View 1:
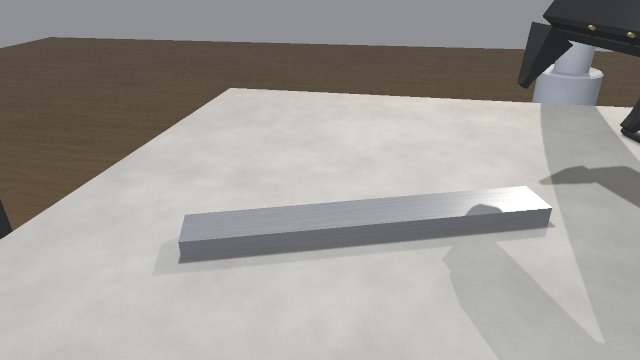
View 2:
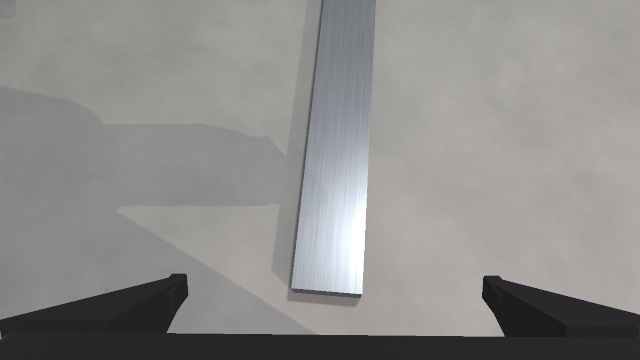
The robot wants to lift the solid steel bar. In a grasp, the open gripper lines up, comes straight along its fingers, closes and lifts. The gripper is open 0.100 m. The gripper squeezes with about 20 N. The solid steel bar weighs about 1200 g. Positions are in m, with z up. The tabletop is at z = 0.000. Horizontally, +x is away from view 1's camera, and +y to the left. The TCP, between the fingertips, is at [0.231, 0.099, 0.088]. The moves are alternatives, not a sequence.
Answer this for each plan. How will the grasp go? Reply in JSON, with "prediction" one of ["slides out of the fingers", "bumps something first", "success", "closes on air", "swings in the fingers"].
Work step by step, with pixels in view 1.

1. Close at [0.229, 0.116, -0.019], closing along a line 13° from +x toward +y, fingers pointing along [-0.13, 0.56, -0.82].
Open fingertips: [483, 202] and [558, 268]
Their height above the table: -0.019 m
Way in: a finger hits the table at [502, 181].
Answer: {"prediction": "bumps something first"}

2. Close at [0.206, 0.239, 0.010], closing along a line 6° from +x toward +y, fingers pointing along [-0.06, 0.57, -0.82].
Open fingertips: [359, 186] and [386, 256]
Their height above the table: 0.010 m
Way in: clear.
The fingers overlap it by 0.008 m from their tips.
Width at the pads: 0.036 m
Once gripped, the pads press on it head-on.
Weight: about 1200 g
Center of mass: [368, 219]
The pads can hold that.
Answer: {"prediction": "success"}

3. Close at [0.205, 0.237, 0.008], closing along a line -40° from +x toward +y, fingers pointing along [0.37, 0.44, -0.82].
Open fingertips: [332, 251] and [408, 195]
Their height above the table: 0.008 m
Way in: clear.
The fingers overlap it by 0.011 m from their tips.
They meet a corner or a slope.
That's too steep for friction to hold.
Answer: {"prediction": "slides out of the fingers"}
